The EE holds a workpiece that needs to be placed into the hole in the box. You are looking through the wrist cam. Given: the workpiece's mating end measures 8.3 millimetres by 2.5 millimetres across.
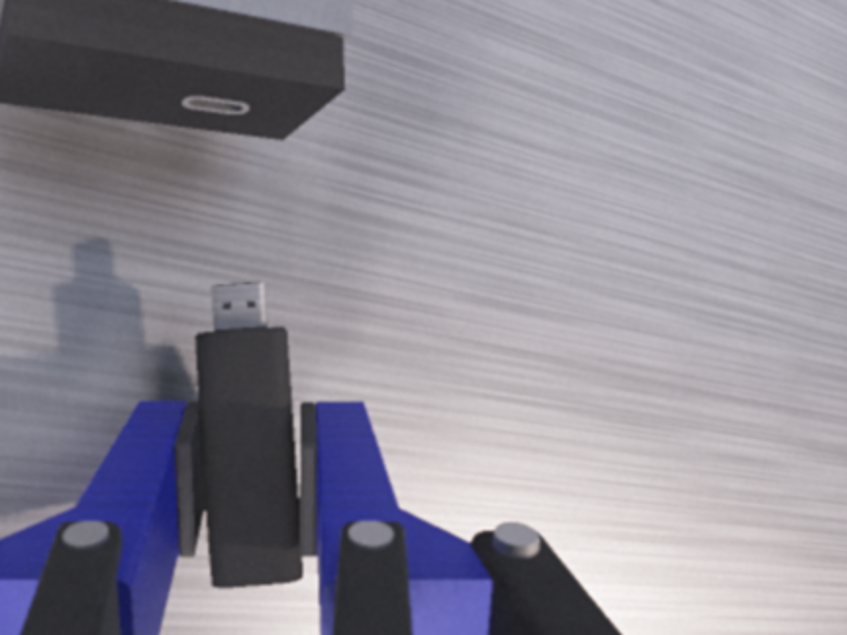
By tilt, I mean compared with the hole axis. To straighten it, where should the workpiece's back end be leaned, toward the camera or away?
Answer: It should be leaned toward the camera.

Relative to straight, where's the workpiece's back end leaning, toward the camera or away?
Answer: It's leaning away from the camera.

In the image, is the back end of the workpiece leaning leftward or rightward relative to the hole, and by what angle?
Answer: Rightward, 2.7°

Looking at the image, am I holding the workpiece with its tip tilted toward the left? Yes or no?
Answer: Yes

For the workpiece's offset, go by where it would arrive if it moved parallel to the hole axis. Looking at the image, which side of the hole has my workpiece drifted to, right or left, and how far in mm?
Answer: Right, 3 mm

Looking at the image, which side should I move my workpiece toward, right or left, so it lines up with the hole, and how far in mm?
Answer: Left, 3 mm

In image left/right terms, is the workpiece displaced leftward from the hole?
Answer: No

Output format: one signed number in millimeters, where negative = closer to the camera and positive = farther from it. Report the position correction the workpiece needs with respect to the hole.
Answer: -6
